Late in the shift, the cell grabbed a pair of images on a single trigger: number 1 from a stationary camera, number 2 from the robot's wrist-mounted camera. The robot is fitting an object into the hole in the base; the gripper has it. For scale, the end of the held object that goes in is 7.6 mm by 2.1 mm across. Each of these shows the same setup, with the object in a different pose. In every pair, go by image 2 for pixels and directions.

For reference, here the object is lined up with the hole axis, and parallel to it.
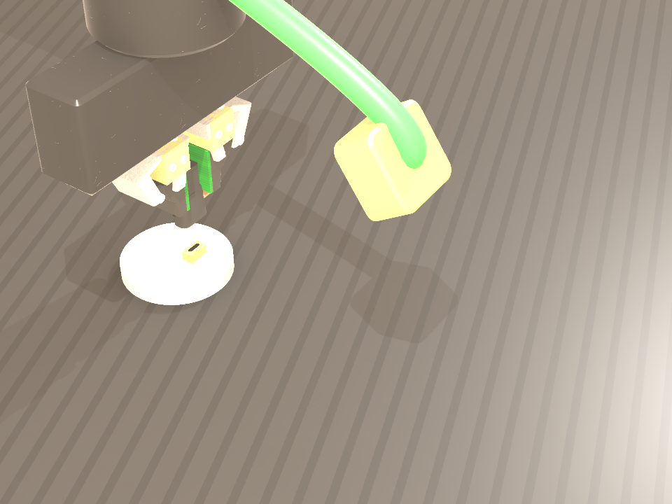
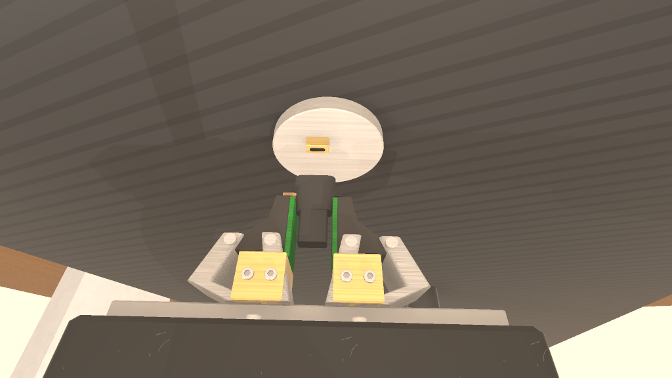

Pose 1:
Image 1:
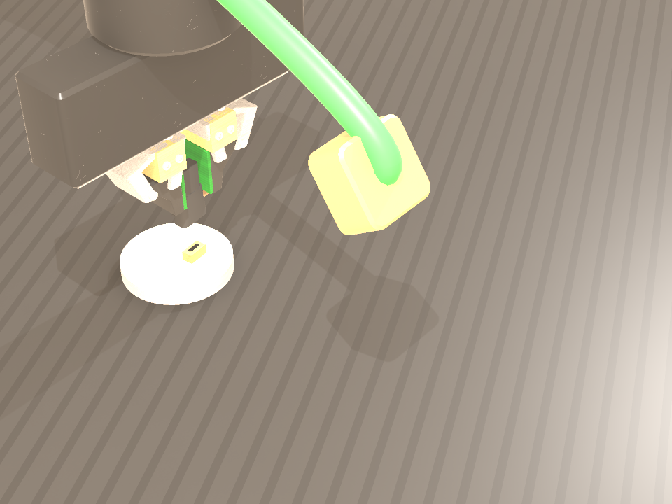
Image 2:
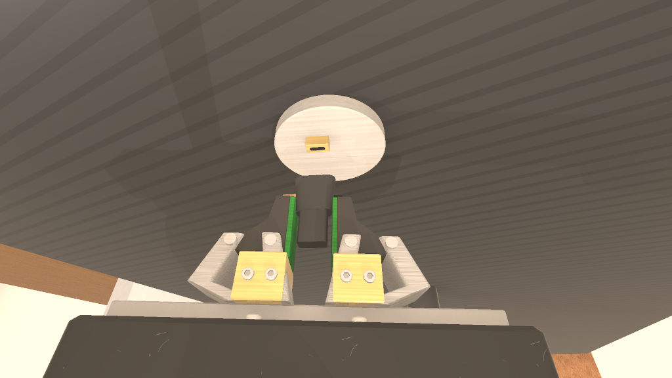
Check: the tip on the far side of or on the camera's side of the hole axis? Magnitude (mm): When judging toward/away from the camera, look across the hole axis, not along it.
0 mm
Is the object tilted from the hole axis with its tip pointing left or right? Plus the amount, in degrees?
0.0 degrees
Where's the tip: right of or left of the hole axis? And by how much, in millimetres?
0 mm
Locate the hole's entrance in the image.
[317, 148]
